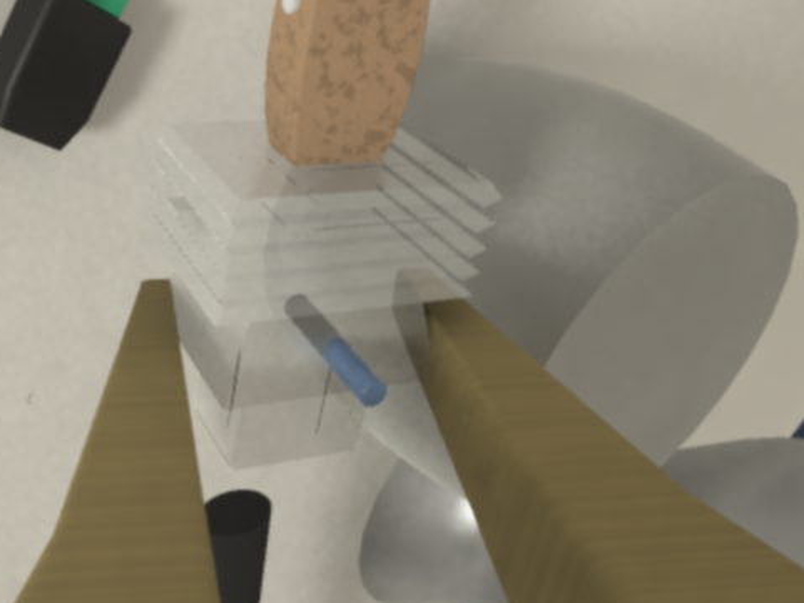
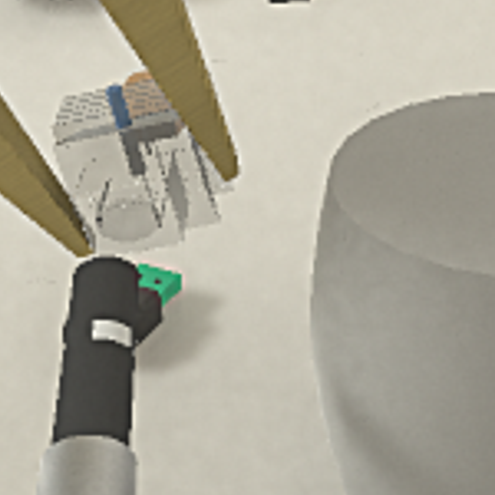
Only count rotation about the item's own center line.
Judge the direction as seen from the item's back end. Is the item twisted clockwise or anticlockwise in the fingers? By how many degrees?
16° anticlockwise
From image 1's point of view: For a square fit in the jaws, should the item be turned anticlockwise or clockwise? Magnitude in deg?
16° clockwise
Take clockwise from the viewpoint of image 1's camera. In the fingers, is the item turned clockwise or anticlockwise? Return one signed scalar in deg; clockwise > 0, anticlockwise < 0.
-16
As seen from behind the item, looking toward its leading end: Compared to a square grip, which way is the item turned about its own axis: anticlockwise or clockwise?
anticlockwise
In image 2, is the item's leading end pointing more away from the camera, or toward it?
toward
